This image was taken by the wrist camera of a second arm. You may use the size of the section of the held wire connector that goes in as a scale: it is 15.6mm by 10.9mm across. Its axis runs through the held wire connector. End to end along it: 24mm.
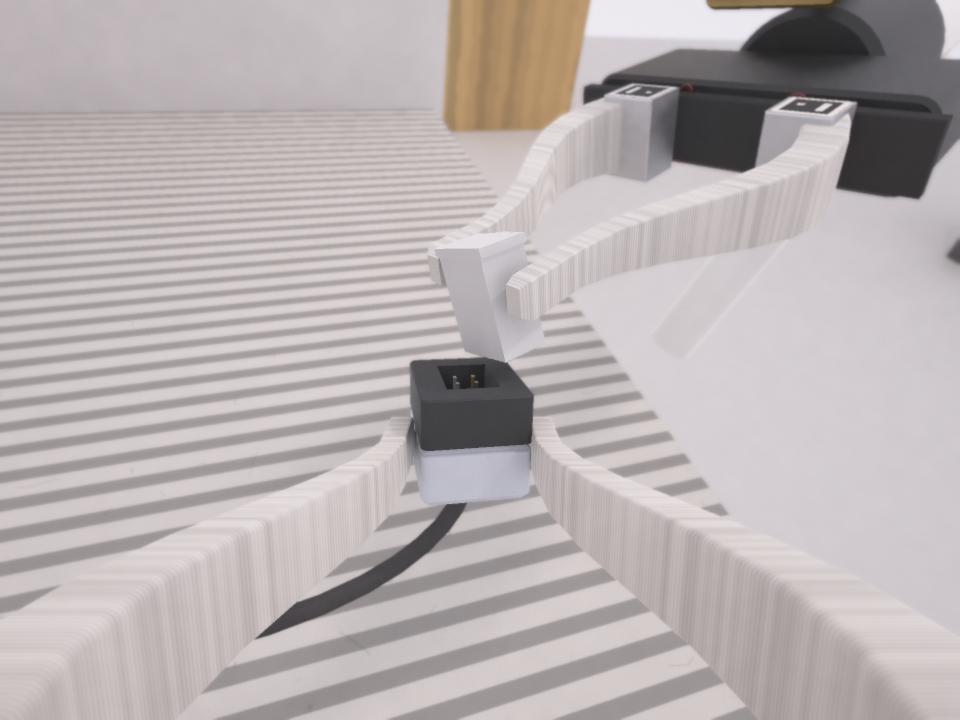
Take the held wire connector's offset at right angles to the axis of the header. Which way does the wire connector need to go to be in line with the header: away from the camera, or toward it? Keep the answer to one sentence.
It needs to go toward the camera.
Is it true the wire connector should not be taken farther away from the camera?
Yes
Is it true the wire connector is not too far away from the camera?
No
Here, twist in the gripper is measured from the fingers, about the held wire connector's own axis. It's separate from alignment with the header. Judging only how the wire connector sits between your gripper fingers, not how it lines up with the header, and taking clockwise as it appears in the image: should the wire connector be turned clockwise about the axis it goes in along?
No
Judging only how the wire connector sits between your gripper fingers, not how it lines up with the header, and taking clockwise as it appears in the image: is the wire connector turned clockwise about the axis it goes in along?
Yes
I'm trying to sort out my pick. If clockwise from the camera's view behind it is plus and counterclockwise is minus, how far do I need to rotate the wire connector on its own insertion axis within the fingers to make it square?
-9°
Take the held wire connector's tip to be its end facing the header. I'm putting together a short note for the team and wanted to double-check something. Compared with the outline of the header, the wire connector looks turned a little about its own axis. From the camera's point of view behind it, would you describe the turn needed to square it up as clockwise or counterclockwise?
Clockwise
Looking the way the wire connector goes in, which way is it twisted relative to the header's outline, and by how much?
Counterclockwise, 23°
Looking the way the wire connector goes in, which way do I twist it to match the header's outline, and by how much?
Clockwise, 23°
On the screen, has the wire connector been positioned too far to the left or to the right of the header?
It has been positioned too far to the right.
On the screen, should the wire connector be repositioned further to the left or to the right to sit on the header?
It should be repositioned further to the left.
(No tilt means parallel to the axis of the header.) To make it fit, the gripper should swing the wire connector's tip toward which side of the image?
Left
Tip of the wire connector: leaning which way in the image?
Right
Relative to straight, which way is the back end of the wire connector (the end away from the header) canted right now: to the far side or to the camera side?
Camera side
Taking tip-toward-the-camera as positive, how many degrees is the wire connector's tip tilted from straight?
-3 degrees
